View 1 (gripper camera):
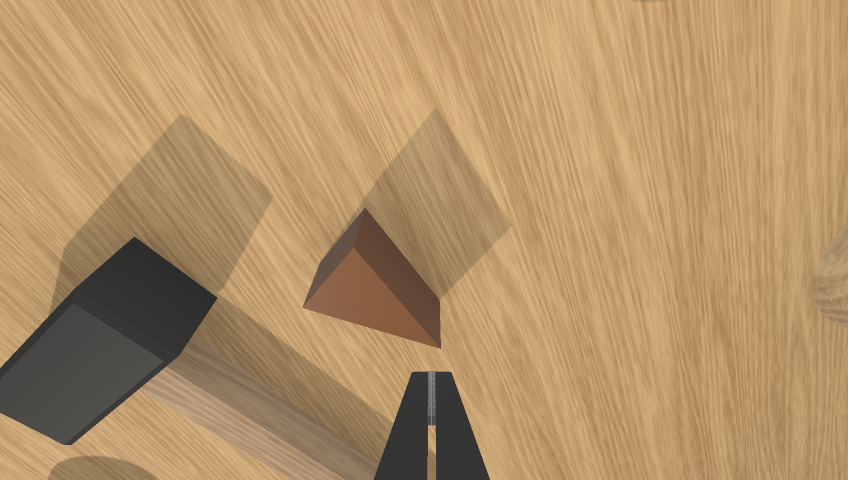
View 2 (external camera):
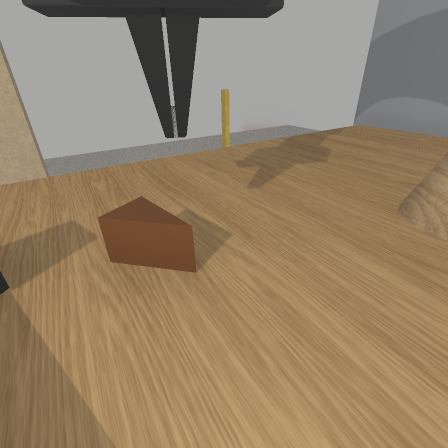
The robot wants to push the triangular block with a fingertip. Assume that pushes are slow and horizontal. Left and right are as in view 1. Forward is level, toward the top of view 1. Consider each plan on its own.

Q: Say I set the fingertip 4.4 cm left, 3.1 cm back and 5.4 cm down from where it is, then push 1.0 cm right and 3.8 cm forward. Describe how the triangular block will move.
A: It slides, and turns clockwise by about 50° (seen from above).

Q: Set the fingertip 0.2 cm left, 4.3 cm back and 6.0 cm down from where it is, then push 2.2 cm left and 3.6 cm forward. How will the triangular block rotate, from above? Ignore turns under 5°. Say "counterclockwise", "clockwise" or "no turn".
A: counterclockwise

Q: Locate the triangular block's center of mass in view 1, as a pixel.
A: (372, 279)

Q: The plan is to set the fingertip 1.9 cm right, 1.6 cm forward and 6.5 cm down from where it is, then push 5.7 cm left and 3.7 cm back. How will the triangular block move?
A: It slides, and turns clockwise by about 40° (seen from above).

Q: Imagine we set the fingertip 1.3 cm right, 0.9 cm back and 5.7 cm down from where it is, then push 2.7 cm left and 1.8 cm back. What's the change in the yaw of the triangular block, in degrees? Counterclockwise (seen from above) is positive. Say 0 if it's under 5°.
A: -41

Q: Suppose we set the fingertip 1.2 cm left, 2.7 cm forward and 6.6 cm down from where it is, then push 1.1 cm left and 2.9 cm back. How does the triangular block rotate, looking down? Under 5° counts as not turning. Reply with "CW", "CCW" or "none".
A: CCW

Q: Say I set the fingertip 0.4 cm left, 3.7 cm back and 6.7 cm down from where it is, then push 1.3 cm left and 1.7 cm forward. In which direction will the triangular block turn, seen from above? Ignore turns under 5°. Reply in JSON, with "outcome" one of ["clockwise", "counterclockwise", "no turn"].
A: {"outcome": "counterclockwise"}

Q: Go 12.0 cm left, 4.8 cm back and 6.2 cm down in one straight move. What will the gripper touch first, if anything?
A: The mallet
